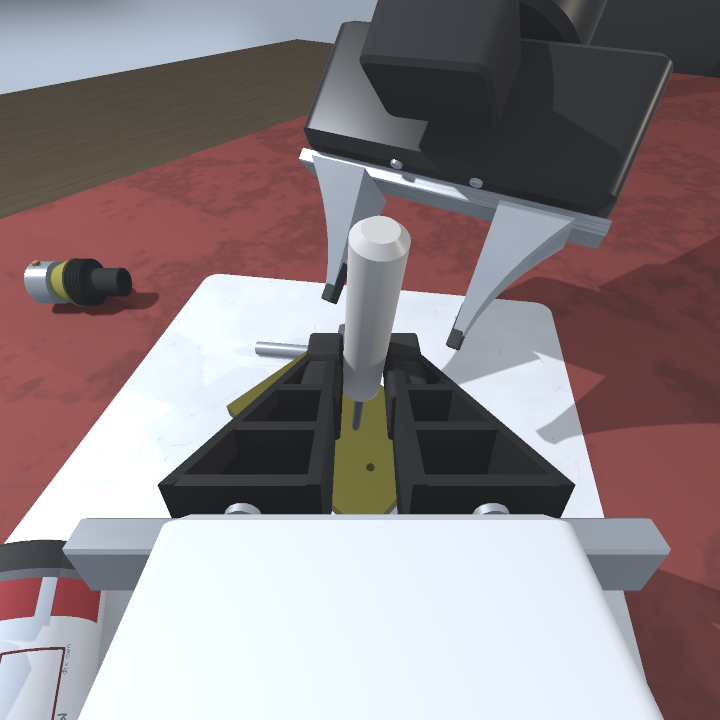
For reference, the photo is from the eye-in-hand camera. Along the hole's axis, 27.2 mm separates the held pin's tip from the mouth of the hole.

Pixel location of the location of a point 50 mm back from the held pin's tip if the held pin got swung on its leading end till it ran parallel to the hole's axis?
[352, 325]

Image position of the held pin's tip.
[355, 430]

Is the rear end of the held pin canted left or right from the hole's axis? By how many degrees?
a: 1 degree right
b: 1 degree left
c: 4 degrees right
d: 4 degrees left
c

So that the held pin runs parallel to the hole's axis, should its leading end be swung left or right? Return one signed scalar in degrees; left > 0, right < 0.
-4

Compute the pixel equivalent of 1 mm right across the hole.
2.4

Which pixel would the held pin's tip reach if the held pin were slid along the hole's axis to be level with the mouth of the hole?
[356, 468]

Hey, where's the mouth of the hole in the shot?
[370, 467]

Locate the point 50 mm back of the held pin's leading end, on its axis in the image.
[364, 361]

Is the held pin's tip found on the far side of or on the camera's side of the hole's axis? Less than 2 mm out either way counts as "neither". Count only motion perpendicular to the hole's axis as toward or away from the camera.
neither

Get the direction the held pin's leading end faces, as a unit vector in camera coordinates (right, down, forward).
[-0.06, 0.51, 0.86]

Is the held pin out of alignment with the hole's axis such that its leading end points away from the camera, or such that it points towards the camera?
Away
